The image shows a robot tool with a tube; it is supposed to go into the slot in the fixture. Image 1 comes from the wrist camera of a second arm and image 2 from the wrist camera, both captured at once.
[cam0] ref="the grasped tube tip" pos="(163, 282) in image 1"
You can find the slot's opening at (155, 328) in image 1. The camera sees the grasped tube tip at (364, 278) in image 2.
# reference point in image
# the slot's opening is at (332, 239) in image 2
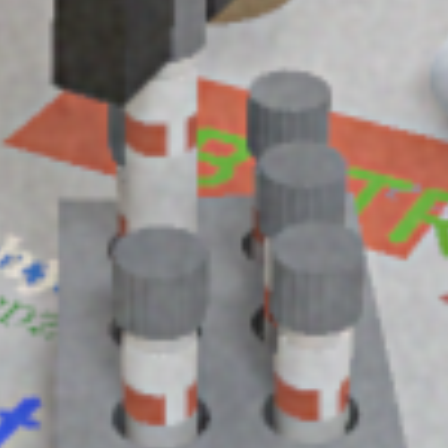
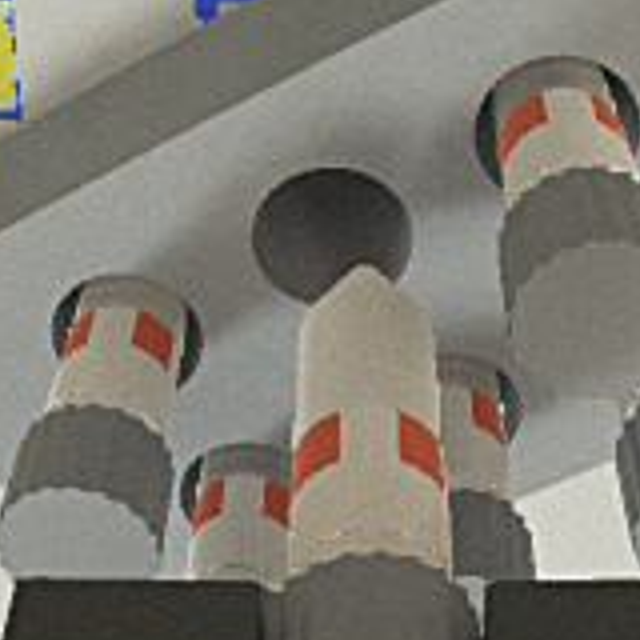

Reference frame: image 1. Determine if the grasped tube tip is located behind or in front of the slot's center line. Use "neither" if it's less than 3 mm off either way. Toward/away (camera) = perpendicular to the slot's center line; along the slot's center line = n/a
neither
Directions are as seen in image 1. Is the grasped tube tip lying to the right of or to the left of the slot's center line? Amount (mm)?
Right, 1.1 mm
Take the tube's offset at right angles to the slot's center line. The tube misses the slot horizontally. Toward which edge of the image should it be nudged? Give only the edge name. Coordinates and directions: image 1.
left
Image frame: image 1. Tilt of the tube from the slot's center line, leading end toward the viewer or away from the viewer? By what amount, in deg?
Toward, 1.1°
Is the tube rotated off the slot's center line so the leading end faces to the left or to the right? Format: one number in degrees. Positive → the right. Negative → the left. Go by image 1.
0.3
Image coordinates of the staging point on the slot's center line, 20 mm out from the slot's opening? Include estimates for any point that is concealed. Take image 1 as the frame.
(154, 206)
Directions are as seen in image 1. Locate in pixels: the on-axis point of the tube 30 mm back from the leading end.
(160, 89)
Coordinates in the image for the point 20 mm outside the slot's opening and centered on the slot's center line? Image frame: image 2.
(325, 391)
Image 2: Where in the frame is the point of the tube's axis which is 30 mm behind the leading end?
(370, 546)
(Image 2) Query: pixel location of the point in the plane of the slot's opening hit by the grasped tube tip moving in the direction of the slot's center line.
(365, 238)
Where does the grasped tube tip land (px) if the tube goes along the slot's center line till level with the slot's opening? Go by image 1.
(163, 318)
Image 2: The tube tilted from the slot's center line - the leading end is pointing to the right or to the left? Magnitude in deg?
Left, 0.8°
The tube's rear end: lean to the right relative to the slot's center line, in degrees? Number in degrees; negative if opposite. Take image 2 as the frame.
0.8
